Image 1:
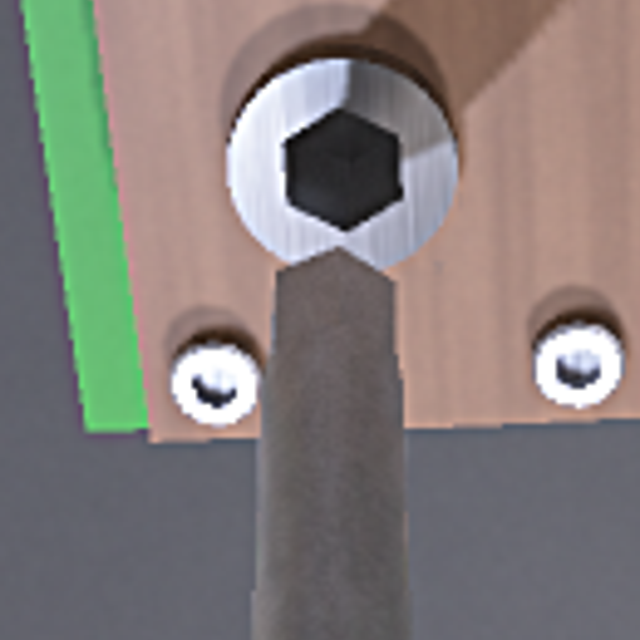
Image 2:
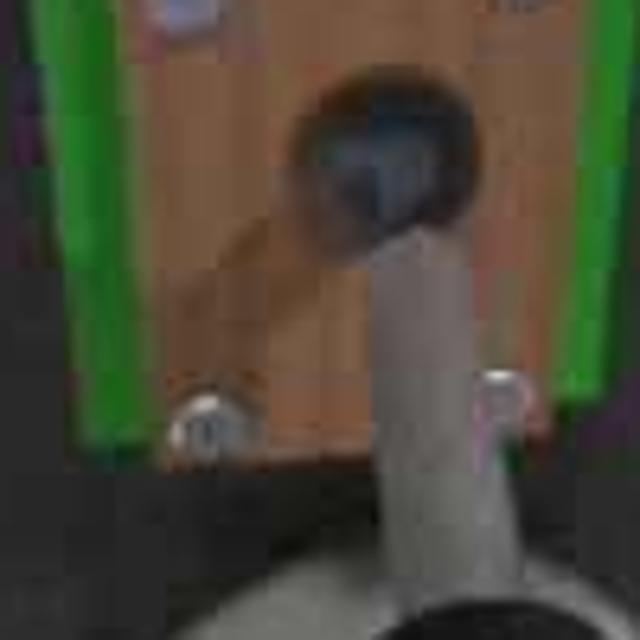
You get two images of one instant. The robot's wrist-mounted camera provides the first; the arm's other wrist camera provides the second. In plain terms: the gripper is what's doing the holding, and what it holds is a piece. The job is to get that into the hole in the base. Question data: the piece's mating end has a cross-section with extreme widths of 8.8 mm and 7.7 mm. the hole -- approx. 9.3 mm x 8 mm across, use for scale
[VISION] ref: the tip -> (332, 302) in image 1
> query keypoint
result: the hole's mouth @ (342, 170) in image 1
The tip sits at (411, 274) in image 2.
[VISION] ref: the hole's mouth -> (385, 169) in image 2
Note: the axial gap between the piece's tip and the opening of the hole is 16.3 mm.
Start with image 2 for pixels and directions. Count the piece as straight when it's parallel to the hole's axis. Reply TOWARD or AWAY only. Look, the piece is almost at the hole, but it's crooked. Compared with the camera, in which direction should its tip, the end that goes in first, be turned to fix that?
TOWARD
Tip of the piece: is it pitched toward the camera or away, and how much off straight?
Away, 2°
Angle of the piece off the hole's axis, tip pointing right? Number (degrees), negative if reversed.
1
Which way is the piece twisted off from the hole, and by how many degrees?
Clockwise, 10°
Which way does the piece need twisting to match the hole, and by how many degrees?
Counterclockwise, 10°
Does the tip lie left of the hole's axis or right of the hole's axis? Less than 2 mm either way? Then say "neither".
neither
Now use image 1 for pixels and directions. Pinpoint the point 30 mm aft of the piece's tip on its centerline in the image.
(332, 578)
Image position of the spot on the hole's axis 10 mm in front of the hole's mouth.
(339, 240)
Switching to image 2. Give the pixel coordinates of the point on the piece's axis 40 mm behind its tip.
(462, 607)
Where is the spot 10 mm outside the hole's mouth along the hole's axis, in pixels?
(398, 239)
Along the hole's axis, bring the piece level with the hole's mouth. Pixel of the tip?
(390, 157)
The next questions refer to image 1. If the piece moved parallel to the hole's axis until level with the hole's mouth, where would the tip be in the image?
(338, 185)
